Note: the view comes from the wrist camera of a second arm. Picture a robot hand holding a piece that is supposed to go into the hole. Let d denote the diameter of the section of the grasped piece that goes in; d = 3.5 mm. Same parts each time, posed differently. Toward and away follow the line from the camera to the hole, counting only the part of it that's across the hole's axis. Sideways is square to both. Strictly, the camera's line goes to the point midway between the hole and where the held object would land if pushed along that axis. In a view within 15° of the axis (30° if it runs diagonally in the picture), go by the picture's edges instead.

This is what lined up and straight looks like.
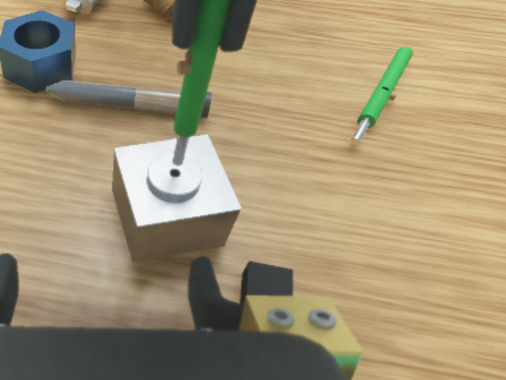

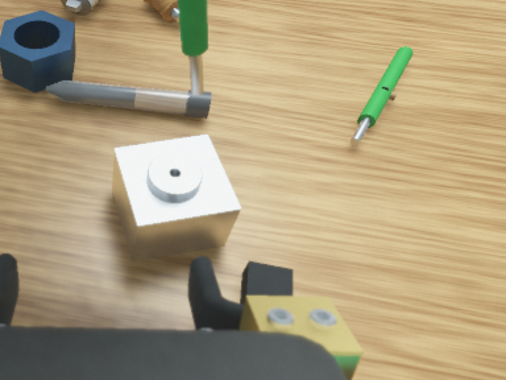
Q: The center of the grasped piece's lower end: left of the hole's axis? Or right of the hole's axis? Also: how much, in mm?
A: 0.9 mm right
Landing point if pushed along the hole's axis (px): (181, 157)

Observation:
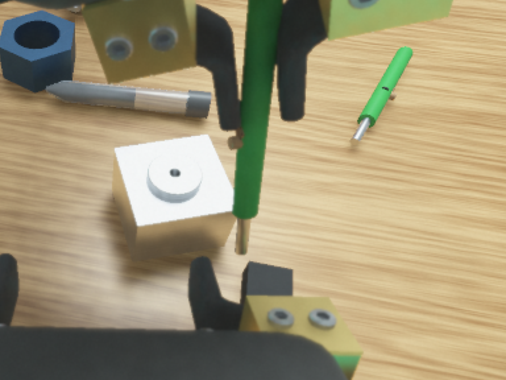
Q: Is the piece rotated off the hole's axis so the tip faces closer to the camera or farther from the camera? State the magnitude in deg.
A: 14 degrees closer
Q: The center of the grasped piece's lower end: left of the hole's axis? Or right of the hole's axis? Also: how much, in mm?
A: 26.2 mm right
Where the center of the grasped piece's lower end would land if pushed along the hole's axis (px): (240, 253)

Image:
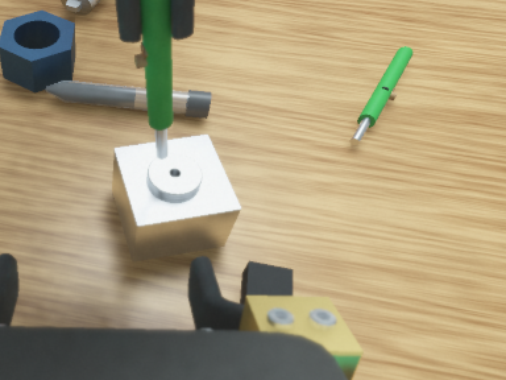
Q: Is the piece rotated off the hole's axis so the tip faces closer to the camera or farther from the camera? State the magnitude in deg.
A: 3 degrees farther
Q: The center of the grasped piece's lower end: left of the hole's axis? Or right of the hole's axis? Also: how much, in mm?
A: 5.1 mm left
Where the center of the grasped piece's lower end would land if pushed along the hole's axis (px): (158, 176)

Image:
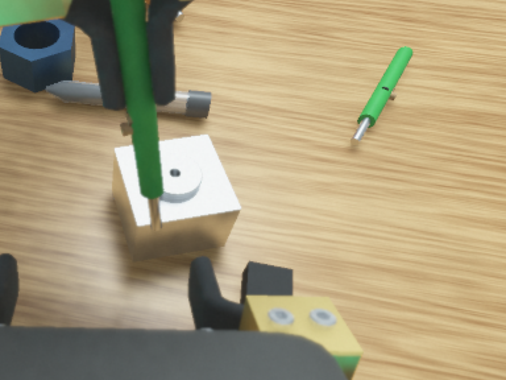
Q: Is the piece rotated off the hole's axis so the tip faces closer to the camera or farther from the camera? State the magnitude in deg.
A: 7 degrees closer
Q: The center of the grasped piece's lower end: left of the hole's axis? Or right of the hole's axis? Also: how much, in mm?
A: 2.0 mm left
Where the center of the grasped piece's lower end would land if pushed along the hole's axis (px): (155, 229)

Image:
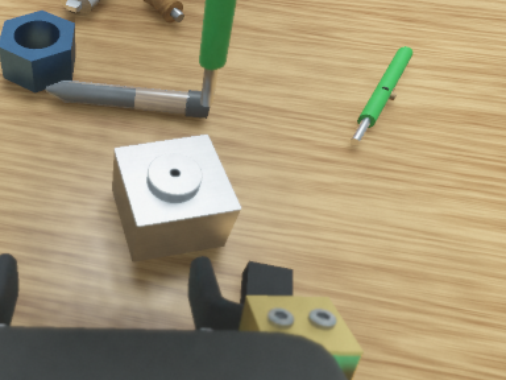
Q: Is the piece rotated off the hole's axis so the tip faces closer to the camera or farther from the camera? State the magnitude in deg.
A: 5 degrees farther
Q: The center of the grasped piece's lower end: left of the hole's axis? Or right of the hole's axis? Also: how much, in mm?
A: 4.1 mm right
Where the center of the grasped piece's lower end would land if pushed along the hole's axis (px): (189, 167)

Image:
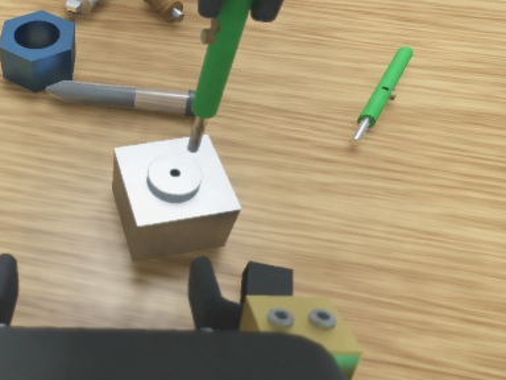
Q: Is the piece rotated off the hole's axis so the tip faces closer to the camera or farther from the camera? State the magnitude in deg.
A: 2 degrees closer
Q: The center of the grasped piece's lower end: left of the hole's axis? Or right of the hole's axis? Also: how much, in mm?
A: 3.4 mm right
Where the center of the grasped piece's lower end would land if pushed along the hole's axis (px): (183, 185)

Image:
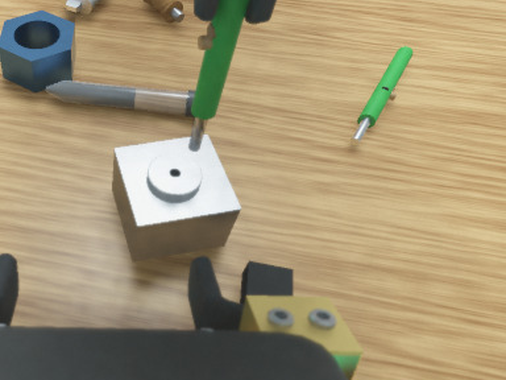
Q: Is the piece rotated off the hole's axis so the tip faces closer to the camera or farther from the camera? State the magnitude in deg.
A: 0 degrees
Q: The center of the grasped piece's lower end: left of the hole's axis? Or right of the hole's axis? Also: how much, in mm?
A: 3.8 mm right
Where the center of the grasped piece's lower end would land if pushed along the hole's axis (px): (186, 176)
